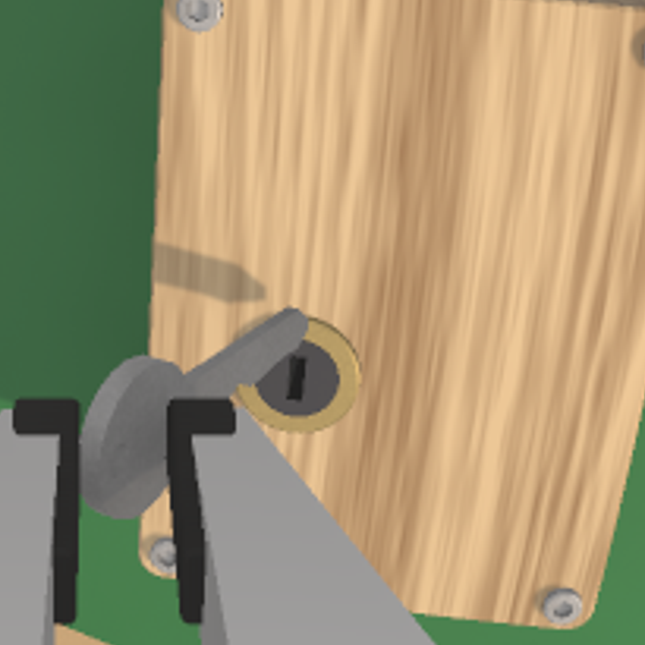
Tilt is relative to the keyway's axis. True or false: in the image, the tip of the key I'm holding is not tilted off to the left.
True
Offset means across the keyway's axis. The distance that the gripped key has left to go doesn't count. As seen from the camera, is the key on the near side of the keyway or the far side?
near
